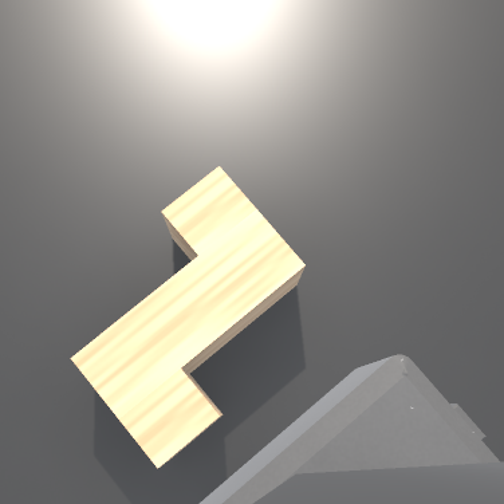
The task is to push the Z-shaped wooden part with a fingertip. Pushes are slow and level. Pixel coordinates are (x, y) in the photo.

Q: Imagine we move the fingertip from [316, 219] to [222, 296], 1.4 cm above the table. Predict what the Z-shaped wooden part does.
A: It slides along with almost no turn.

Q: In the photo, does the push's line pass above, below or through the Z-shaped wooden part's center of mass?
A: Through it

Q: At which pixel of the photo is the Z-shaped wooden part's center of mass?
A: [193, 318]

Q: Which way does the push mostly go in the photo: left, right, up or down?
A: left
